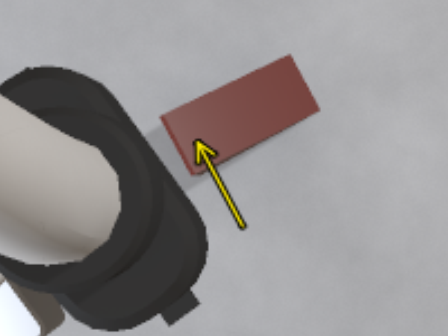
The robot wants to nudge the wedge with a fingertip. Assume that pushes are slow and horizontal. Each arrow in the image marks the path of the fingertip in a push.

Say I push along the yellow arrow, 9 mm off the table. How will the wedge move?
It slides, and turns clockwise by about 35° (seen from above).
